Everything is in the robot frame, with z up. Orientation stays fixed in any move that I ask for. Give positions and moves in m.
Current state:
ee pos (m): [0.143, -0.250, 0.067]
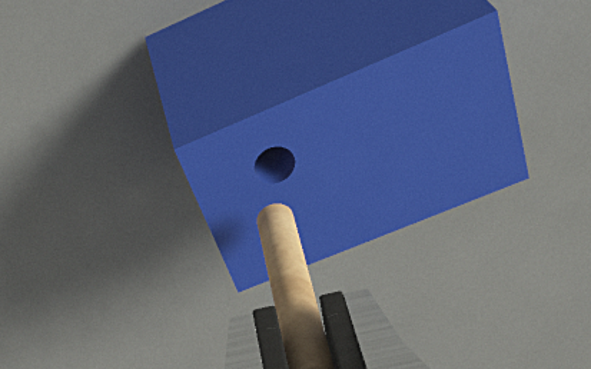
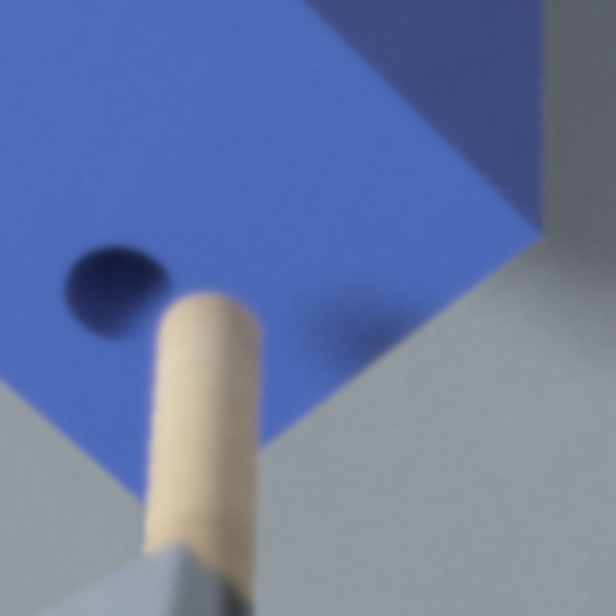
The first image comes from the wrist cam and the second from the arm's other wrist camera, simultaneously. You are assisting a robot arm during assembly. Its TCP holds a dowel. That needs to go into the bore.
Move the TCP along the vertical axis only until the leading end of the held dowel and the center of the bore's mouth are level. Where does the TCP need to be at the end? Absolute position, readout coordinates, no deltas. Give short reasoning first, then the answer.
Now at [0.143, -0.250, 0.067]
Move by [0.000, 0.000, -0.005]
x: 0.143 + 0.000 = 0.143
y: -0.250 + 0.000 = -0.250
z: 0.067 - 0.005 = 0.062
Answer: [0.143, -0.250, 0.062]
